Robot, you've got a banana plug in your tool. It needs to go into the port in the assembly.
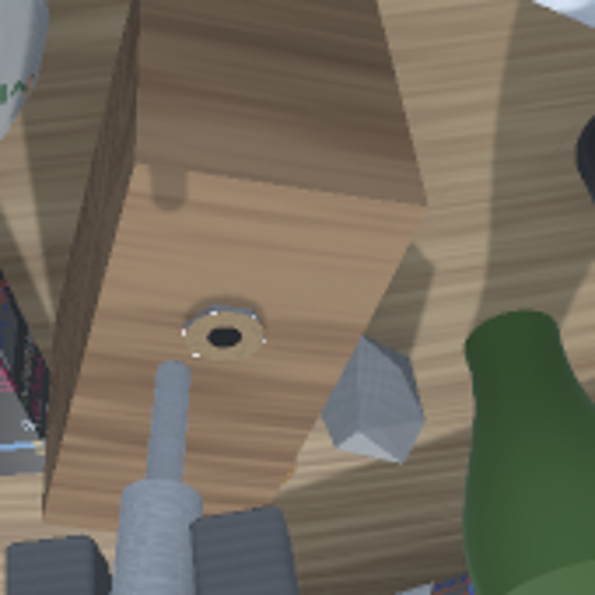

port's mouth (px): (224, 337)
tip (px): (174, 367)
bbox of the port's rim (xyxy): [207, 326, 242, 347]
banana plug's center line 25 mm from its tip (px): (157, 555)
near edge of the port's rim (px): (224, 326)
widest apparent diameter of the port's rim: 35 px
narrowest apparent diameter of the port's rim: 21 px
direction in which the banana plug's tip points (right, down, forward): [0.02, -0.59, 0.81]
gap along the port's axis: 8.8 mm
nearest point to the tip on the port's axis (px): (228, 393)
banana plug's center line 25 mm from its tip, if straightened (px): (178, 555)
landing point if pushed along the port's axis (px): (173, 310)

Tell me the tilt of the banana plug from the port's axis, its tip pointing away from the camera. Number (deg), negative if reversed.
0

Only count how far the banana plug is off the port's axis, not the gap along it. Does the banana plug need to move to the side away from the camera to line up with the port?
Yes

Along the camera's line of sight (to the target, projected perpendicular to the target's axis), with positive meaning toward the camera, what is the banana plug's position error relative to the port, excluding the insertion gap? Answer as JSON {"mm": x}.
{"mm": 5.7}

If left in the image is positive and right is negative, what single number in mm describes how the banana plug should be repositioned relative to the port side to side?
-6.3 mm

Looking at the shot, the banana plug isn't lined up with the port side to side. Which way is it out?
Left
